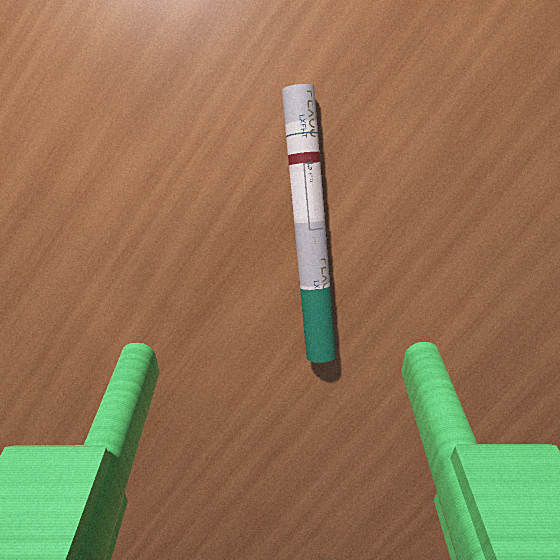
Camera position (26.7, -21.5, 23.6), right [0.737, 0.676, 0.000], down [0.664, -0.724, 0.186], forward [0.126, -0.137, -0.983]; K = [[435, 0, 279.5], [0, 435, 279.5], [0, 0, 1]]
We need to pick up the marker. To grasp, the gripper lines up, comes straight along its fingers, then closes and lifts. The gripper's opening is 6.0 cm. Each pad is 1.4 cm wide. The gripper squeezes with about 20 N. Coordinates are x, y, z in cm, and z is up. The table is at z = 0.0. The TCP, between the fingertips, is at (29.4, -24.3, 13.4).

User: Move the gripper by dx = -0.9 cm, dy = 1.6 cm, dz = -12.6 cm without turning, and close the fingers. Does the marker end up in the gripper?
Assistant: Yes.
